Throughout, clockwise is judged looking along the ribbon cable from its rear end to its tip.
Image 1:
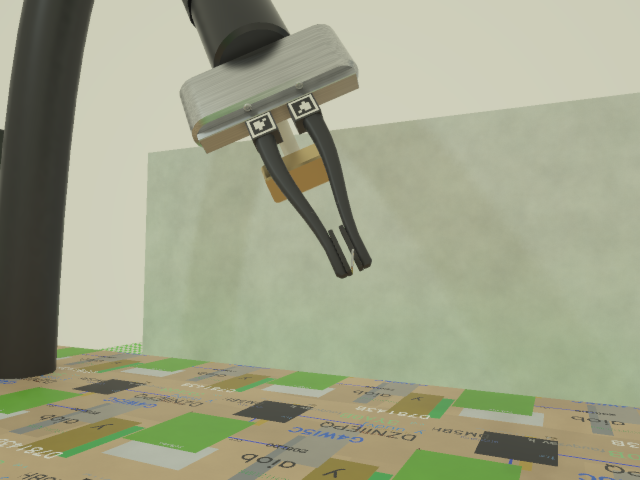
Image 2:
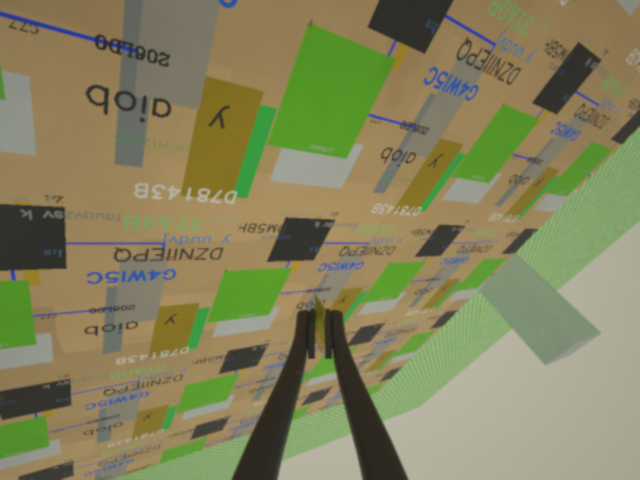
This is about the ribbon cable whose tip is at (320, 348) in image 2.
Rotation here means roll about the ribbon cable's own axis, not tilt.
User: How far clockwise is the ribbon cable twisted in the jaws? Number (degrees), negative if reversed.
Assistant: -27

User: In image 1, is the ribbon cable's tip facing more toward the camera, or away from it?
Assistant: Toward

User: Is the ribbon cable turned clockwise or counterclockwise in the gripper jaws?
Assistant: Counterclockwise
